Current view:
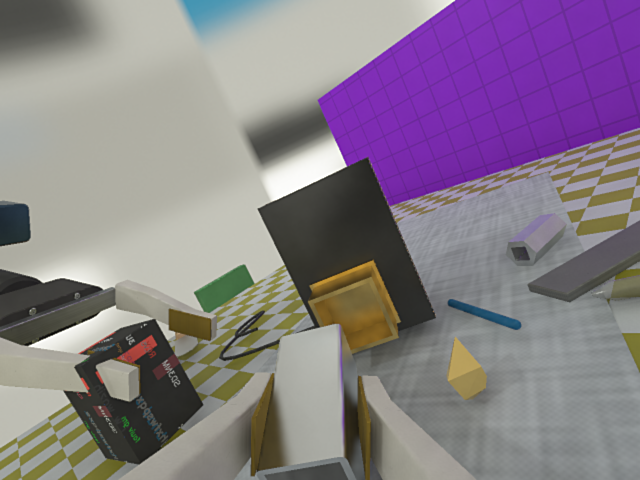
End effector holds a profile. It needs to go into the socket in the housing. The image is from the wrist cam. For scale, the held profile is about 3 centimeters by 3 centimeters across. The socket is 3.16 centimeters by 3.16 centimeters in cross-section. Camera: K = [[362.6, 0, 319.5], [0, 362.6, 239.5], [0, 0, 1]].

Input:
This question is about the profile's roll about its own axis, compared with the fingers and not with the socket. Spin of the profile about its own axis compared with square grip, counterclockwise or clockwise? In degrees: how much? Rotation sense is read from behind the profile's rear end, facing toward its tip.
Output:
18° counterclockwise
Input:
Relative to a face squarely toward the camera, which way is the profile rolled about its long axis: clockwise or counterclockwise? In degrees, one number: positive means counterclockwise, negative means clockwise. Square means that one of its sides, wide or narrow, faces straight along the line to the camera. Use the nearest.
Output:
20
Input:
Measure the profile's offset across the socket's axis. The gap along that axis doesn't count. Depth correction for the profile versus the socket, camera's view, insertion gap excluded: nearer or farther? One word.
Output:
nearer
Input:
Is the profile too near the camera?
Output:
No
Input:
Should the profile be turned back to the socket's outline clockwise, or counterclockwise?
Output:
counterclockwise
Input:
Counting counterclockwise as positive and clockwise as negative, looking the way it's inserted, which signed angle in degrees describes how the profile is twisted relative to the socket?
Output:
-8°
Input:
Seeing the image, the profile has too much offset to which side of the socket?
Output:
The left
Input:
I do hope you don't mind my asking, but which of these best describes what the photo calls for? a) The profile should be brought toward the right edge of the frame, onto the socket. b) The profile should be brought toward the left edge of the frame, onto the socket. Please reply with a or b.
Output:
a
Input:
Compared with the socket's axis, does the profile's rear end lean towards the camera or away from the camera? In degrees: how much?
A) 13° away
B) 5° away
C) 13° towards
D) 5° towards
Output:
A
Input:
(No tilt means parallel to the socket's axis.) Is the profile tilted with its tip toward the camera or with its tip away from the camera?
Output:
It's tilted 13° with its tip toward the camera.
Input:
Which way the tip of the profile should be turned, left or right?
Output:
It should be turned to the right.
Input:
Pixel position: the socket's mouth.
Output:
[353, 319]
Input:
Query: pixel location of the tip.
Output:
[319, 353]
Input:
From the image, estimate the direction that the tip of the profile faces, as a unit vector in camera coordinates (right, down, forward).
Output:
[0.03, -0.45, 0.89]
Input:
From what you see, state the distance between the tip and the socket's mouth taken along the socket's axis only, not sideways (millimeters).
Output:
22
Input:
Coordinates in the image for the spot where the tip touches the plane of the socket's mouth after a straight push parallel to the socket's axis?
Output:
[324, 332]
